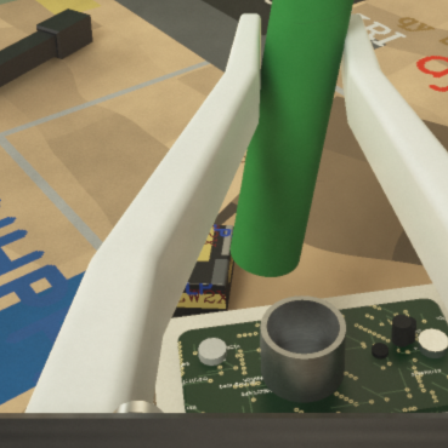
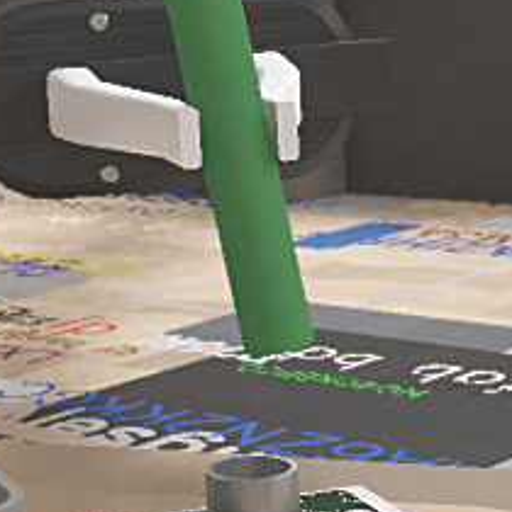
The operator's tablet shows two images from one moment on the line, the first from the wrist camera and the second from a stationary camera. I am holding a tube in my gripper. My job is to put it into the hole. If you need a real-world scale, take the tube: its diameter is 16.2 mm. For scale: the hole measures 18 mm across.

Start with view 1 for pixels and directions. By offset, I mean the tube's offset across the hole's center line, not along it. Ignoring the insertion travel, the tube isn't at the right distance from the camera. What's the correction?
Move it farther from the camera.
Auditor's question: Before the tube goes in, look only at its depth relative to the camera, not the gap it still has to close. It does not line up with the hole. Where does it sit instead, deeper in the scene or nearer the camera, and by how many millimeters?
Nearer the camera, 5.0 mm
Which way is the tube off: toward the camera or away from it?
Toward the camera, 5.0 mm.
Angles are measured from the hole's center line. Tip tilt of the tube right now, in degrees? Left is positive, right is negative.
+9°
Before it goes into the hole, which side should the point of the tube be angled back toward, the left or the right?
It should be angled back toward the right.
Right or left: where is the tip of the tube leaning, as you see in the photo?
left
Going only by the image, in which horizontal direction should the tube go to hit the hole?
Rightward
